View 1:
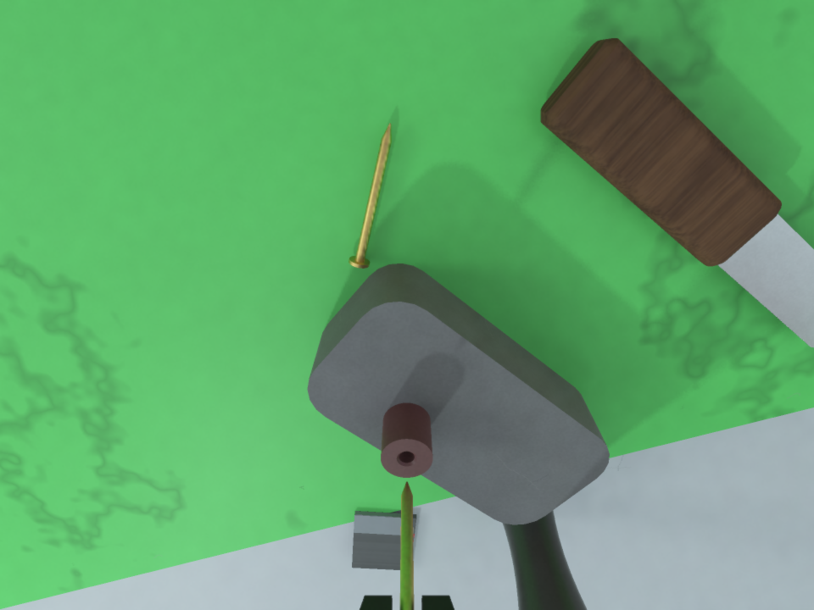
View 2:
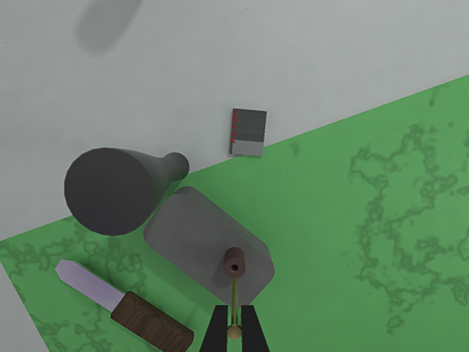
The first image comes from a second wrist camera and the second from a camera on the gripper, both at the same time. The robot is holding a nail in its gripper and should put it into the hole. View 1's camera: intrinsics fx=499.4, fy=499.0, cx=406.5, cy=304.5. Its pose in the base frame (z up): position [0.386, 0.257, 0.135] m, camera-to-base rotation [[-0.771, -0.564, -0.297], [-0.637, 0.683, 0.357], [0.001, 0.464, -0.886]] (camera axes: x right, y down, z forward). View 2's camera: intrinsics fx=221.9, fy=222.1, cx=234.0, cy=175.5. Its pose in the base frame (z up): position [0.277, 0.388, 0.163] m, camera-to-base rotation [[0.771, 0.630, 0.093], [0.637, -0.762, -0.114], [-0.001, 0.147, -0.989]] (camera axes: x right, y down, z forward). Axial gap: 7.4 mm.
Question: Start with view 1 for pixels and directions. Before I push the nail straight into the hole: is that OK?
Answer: Yes. It's lined up and straight, so slide it straight in.
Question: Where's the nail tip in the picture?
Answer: [406, 482]
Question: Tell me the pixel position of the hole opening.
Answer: [406, 458]
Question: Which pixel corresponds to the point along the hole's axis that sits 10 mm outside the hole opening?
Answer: [406, 489]
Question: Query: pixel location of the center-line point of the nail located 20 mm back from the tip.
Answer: [406, 556]
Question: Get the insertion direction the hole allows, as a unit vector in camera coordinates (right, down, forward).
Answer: [0.00, -0.46, 0.89]
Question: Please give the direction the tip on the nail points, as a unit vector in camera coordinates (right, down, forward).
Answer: [0.00, -0.46, 0.89]
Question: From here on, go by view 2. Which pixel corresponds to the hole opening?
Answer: [234, 268]
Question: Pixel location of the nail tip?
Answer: [234, 274]
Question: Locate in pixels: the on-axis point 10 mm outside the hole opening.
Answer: [234, 278]
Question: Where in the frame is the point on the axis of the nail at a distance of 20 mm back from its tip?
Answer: [234, 299]
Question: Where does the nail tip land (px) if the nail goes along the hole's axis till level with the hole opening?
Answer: [234, 267]
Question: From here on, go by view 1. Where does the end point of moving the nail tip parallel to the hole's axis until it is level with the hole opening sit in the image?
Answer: [406, 460]
